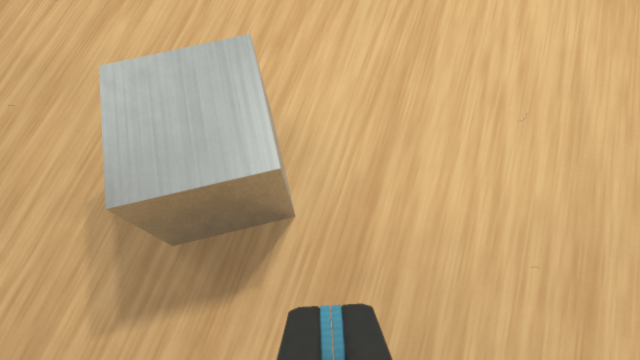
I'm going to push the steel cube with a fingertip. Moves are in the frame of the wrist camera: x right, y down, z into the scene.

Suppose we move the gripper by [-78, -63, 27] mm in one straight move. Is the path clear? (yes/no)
no

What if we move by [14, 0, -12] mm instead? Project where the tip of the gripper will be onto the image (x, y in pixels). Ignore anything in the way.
[404, 331]

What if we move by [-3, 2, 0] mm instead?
[319, 318]
